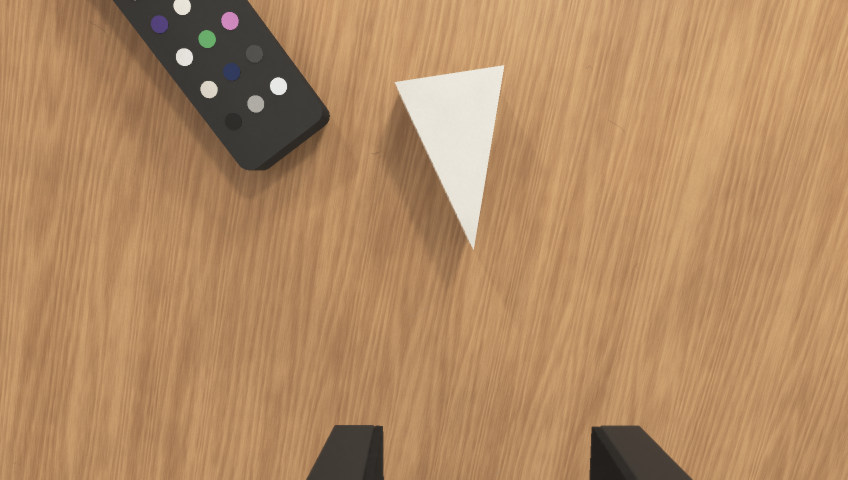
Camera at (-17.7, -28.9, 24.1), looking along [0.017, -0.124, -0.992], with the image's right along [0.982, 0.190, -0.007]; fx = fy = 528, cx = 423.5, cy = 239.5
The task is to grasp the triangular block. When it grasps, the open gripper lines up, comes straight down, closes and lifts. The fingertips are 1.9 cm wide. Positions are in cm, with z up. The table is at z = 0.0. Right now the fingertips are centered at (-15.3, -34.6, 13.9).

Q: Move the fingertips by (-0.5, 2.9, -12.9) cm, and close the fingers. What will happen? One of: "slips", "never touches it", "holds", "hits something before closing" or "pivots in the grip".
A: holds
